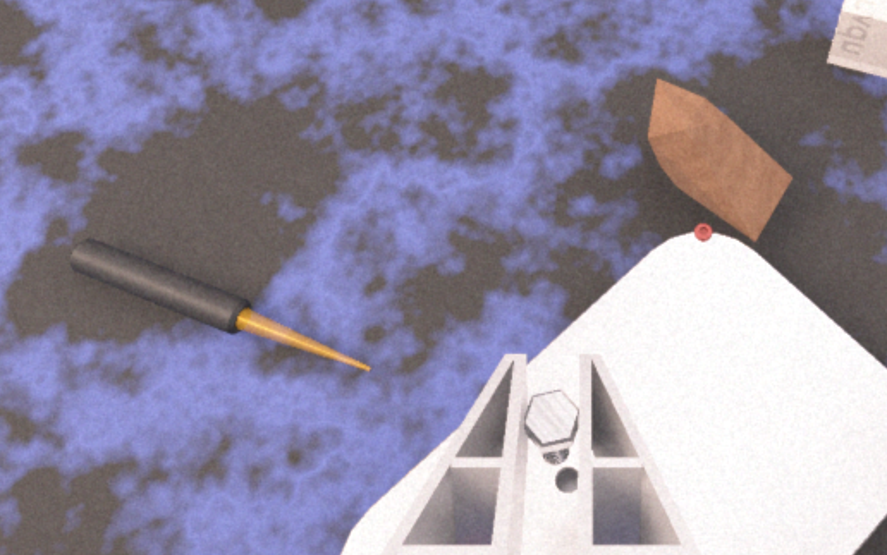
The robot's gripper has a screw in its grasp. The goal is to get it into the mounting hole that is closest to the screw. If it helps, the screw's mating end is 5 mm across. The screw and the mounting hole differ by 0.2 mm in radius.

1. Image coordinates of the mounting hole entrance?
[567, 479]
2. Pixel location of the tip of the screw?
[555, 450]
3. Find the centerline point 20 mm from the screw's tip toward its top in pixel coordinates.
[552, 421]
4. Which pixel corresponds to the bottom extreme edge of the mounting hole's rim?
[567, 493]
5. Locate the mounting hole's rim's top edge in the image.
[568, 466]
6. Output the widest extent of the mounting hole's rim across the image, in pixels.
28 px
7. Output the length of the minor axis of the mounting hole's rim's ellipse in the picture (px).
26 px
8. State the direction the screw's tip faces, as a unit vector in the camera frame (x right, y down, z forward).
[-0.02, 0.50, 0.86]
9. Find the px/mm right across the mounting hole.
4.8
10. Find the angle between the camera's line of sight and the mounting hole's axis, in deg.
11 degrees
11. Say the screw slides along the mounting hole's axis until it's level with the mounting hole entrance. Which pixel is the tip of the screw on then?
[570, 496]
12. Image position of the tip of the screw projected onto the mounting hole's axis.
[552, 430]
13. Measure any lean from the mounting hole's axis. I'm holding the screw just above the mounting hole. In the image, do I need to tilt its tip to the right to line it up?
Yes
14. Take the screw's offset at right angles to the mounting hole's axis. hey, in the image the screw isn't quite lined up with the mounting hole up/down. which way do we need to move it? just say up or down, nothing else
up
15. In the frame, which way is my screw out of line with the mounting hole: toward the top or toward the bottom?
bottom
